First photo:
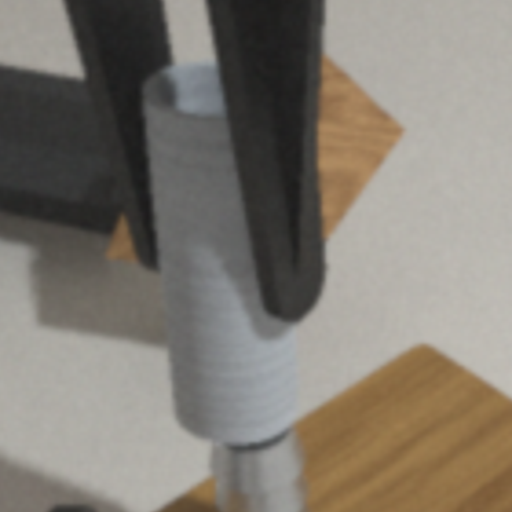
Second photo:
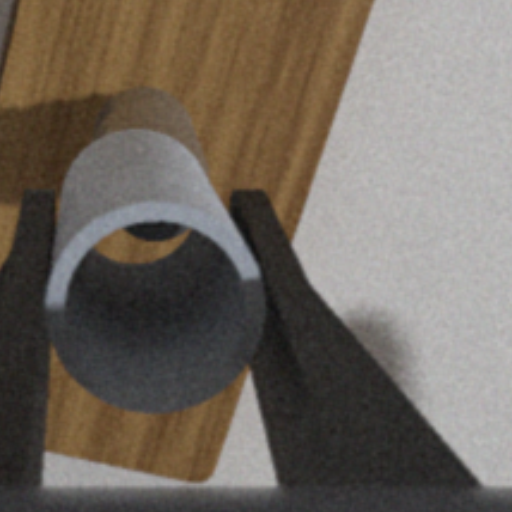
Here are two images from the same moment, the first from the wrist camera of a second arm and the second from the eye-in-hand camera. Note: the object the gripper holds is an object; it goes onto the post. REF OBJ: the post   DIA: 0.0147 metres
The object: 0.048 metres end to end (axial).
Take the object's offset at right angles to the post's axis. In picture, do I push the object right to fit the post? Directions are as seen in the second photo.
Yes
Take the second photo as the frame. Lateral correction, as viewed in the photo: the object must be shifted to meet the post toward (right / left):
Right
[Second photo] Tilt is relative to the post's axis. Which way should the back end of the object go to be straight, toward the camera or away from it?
Away from the camera, by 7.7°.
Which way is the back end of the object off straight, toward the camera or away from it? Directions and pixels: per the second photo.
Toward the camera, by 7.7°.
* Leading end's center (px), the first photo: [236, 409]
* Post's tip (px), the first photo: [252, 425]
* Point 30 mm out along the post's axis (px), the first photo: [228, 256]
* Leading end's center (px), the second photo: [135, 203]
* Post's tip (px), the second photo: [156, 198]
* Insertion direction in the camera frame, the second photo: [-0.02, -0.36, 0.93]
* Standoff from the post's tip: 2 mm
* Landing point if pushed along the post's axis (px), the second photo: [134, 198]
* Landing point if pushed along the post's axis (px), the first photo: [237, 418]
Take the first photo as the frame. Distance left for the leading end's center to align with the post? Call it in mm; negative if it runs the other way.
-2
